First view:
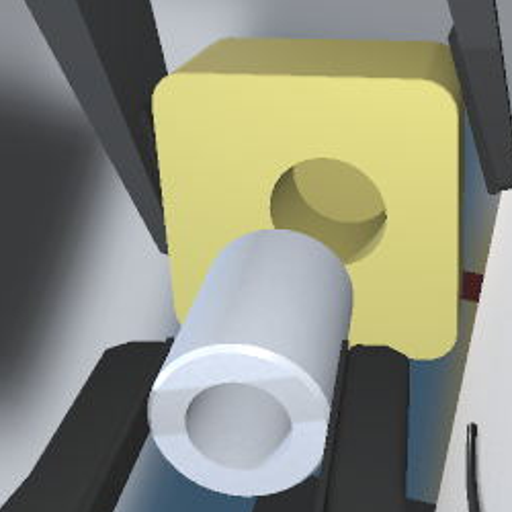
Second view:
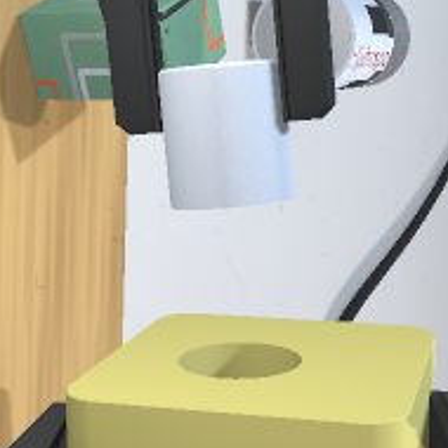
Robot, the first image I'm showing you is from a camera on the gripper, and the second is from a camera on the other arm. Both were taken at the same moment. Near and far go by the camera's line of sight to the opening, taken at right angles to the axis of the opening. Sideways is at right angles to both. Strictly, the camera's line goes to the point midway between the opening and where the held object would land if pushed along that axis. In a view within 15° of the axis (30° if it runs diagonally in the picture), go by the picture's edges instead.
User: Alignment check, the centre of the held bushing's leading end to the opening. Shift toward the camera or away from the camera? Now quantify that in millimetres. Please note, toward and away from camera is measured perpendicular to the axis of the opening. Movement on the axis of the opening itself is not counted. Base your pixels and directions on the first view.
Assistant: Away, 2.8 mm
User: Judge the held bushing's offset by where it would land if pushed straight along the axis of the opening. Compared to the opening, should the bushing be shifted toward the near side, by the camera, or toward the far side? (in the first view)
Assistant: Toward the far side, 2.8 mm.
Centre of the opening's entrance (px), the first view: (327, 213)
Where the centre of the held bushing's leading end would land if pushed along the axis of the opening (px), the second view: (234, 365)
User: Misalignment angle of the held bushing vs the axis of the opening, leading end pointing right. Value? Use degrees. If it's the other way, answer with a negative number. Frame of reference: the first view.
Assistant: -6
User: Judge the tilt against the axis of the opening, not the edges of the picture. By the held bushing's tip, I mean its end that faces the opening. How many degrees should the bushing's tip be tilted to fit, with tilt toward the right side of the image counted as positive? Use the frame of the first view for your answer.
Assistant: 6°
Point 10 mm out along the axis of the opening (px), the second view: (239, 300)
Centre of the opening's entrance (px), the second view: (239, 359)
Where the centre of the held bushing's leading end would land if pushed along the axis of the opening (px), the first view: (326, 197)
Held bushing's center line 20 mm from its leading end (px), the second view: (221, 75)
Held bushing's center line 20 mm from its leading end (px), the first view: (242, 414)
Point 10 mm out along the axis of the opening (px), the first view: (312, 245)
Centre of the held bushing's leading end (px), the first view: (280, 294)
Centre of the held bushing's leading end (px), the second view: (233, 201)
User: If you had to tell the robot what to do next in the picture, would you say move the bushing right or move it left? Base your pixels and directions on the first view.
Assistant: I'd say move it right.
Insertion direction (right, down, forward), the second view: [0.01, 0.99, 0.15]
